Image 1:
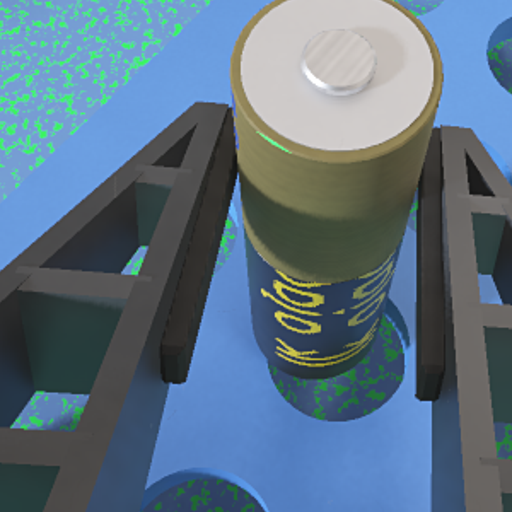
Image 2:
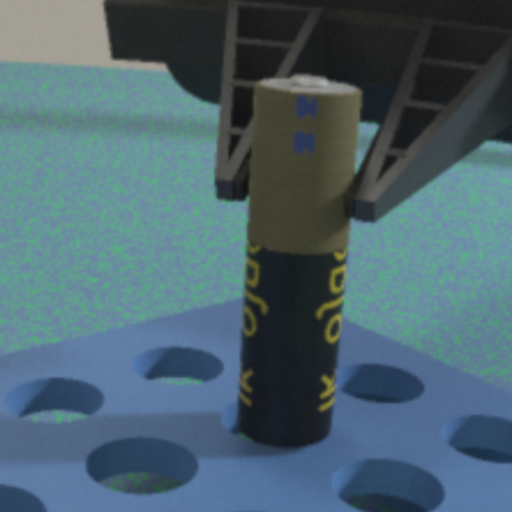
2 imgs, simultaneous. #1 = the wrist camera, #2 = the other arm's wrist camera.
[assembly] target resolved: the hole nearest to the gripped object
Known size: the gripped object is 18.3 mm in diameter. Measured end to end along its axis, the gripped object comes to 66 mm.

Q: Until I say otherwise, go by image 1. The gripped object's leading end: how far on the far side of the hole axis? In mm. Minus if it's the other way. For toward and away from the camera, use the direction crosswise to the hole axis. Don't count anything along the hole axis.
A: +4
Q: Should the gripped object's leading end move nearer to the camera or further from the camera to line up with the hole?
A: nearer
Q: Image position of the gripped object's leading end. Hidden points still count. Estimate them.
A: (316, 315)
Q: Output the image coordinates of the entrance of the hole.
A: (339, 347)
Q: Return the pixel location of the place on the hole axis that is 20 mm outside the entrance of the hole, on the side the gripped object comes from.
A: (345, 298)
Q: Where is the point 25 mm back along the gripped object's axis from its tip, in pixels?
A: (322, 248)
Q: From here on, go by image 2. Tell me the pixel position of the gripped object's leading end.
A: (283, 426)
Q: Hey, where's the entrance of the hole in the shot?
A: (272, 419)
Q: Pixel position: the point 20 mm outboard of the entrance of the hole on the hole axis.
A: (279, 325)
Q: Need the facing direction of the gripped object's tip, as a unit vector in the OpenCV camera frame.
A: [-0.06, 0.92, 0.38]
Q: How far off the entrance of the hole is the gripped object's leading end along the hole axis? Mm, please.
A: 1 mm
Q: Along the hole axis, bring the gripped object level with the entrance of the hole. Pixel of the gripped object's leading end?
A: (283, 432)
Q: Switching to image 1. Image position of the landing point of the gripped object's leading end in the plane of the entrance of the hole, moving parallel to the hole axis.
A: (316, 318)
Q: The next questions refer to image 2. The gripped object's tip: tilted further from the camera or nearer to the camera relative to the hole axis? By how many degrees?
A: 0 degrees
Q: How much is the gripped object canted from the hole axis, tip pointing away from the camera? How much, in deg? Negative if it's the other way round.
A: 0
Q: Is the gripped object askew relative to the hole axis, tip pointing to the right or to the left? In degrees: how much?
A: 0 degrees
